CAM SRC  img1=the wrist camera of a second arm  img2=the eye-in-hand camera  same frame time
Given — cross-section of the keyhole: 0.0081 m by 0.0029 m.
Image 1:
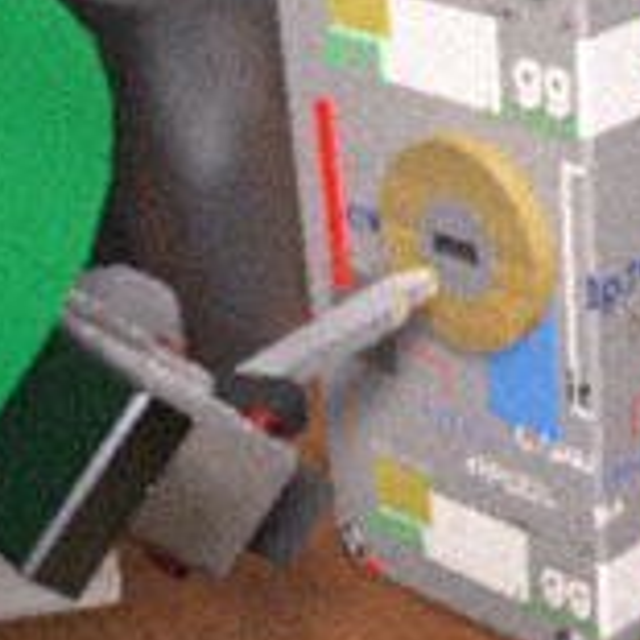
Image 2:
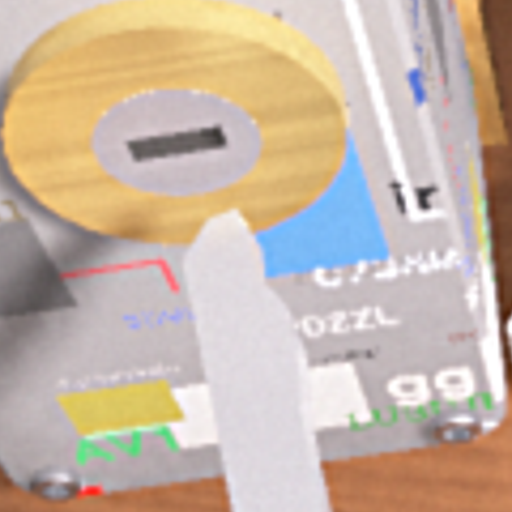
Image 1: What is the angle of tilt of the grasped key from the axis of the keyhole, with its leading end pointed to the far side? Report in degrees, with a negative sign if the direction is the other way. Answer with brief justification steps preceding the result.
If it were straight, the grasped key would be seen about 52° from end-on
It's seen about 43° from end-on
Its tail end leans 52 - 43 = 9° to the near side, so its leading end points to the far side
Answer: 9

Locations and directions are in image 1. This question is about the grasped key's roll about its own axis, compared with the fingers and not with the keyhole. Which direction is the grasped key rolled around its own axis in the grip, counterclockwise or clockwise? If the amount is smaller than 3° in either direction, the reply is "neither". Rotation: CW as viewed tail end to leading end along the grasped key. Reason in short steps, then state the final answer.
Across its leading end, its midline runs from [426, 269] to [430, 289]
Square in the fingers, that would run from [428, 270] to [428, 289]
So it's rolled about 14° counterclockwise
Answer: Counterclockwise

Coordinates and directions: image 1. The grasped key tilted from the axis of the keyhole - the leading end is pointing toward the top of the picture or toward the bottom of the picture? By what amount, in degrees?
Up, 5°

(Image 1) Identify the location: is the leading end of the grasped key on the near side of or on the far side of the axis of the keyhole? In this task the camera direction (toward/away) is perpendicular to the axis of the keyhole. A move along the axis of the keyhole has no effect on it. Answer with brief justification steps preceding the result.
Image 1: leading end at [428, 279], keyhole at [455, 248]
Image 2: leading end at [228, 223], keyhole at [177, 143]
Let g be the gap along the axis, d the offset away from image 1's camera, and s the offset downward in image 1
s ≈ 2.1 mm
In image 1 it looks 4.7 mm out along the axis: 0.77 g + 0.63 d = 4.7
In image 2 it looks 4.1 mm across the axis (right is positive): -0.67 d + 0.74 s = 4.1
Solving: g = 9.2 mm, d = -3.8 mm
Answer: Near side

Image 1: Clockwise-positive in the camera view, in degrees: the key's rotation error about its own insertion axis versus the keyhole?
-7°

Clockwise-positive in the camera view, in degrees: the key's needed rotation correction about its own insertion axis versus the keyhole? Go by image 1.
7°
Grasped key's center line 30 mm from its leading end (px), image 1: [276, 374]
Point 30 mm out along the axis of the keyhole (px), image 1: [278, 330]
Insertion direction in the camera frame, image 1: [0.67, -0.43, 0.60]
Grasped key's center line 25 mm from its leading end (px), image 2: [287, 487]
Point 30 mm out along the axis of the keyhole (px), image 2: [172, 462]
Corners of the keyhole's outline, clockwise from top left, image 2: [124, 140], [220, 125], [229, 146], [134, 161]
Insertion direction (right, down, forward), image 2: [-0.07, -0.81, 0.58]
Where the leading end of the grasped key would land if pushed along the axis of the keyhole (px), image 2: [227, 134]
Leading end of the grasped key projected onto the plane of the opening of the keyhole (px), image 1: [479, 255]

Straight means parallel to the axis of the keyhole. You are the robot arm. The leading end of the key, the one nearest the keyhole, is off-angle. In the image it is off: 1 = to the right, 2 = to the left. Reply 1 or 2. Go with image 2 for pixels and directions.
2

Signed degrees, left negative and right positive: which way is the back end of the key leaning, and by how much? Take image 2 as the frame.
+9°
